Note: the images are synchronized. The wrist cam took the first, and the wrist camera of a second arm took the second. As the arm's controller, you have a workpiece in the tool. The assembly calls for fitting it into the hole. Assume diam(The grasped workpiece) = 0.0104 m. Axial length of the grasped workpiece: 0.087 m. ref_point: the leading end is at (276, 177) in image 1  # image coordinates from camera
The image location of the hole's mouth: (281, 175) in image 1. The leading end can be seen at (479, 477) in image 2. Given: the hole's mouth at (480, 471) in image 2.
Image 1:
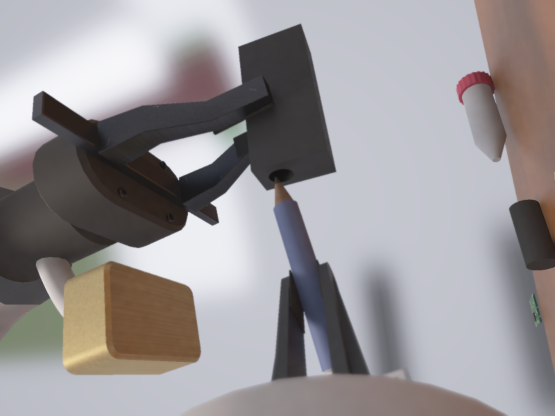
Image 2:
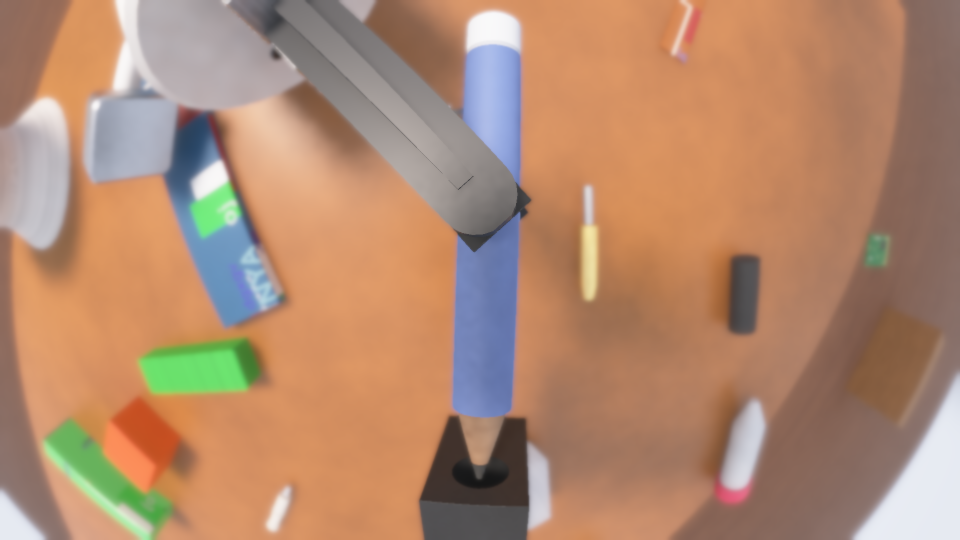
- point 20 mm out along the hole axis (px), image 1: (287, 218)
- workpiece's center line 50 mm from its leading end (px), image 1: (311, 288)
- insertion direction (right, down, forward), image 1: [-0.12, -0.89, 0.44]
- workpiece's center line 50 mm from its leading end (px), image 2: (489, 200)
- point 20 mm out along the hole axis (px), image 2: (479, 377)
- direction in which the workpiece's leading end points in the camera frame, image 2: [-0.03, 1.00, -0.02]
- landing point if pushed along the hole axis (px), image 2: (479, 478)
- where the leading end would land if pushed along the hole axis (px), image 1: (276, 177)
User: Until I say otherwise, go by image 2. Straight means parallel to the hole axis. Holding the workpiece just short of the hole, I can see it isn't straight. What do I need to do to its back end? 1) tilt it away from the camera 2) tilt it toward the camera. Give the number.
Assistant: 2
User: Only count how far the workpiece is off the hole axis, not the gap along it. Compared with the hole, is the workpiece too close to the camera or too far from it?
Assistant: Too close
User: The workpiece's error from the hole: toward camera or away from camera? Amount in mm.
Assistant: Toward camera, 2.3 mm.
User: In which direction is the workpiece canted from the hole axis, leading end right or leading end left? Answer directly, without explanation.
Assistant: left
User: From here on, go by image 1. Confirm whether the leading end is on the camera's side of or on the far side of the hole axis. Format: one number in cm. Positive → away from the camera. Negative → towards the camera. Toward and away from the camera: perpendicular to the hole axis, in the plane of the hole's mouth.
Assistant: 0.06
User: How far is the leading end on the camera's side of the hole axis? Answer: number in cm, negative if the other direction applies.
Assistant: -0.06
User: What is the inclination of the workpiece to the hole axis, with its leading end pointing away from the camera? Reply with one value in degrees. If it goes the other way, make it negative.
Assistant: 0
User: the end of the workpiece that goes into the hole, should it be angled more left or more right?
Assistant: right
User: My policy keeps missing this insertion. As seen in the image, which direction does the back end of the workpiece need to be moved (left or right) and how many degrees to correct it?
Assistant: Left, 9 degrees
